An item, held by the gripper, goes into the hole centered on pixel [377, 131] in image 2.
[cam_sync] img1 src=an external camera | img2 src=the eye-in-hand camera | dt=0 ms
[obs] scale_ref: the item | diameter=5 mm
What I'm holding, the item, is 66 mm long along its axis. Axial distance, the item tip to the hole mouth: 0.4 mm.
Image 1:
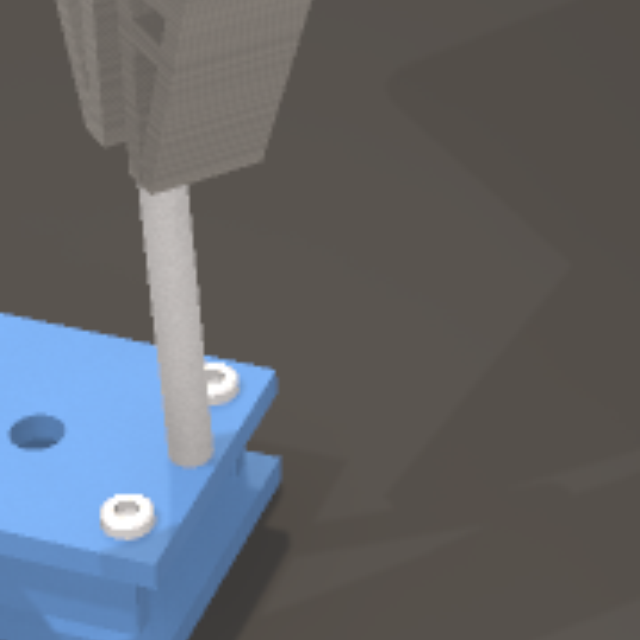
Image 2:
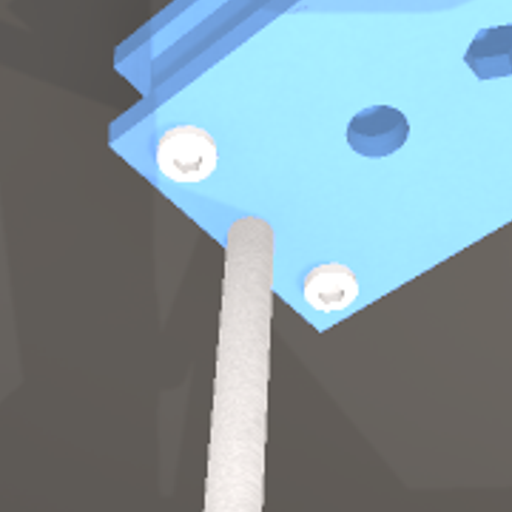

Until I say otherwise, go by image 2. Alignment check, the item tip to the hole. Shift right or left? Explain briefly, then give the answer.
Tip at (251, 235), hole at (377, 131)
Gap along the axis ≈ 0.4 mm
Pushed straight in, it lands at (251, 233)
Its miss has a component of 135.4 px left
Scale that way ≈ 9.74 px/mm
Offset = 135.4 / 9.74 = 13.9 mm
Answer: Right

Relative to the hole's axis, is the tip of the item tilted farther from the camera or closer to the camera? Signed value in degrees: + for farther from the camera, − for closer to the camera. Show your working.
Tip at (251, 235)
30 mm back along its center line: (237, 441)
If it were straight, that would be at (261, 454)
The difference has a component of 14.7 px closer to the camera
At about 6.99 px/mm, that's 14.7 / 6.99 = 2.1 mm
Its tail end leans asin(2.1 / 30) = 4° that way, so its tip points farther from the camera
Answer: 4

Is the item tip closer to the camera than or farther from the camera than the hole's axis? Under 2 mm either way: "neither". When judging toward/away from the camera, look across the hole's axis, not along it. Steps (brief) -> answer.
Image 2: tip at (251, 235), hole at (377, 131)
Image 1: tip at (191, 451), hole at (37, 432)
Let g be the gap along the axis, d the offset away from image 2's camera, and s the offset to the right in image 2
s ≈ -13.9 mm
In image 2 it looks 8.1 mm out along the axis: 0.6 g + 0.79 d + 0.07 s = 8.1
In image 1 it looks 16.4 mm across the axis (right is positive): 0.88 d - 0.47 s = 16.4
Solving: g = 0.4 mm, d = 11.2 mm
Answer: Farther

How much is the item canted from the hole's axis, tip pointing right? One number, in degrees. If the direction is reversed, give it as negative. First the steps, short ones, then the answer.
Tip at (251, 235)
30 mm back along its center line: (237, 441)
If it were straight, that would be at (261, 454)
The difference has a component of 20.9 px left
At about 10.95 px/mm, that's 20.9 / 10.95 = 1.9 mm
Its tail end leans asin(1.9 / 30) = 4° that way, so its tip points right
Answer: 4

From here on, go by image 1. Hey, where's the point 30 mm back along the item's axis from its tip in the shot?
(169, 250)

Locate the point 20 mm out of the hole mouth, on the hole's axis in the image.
(22, 290)

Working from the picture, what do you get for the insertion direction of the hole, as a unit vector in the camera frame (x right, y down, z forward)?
[-0.02, 0.83, 0.56]

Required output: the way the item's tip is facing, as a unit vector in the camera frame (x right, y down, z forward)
[-0.01, 0.77, 0.63]

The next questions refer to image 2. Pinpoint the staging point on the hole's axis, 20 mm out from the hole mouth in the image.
(398, 270)

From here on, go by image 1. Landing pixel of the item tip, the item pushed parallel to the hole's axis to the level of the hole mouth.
(191, 454)

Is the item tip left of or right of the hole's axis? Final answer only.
Right
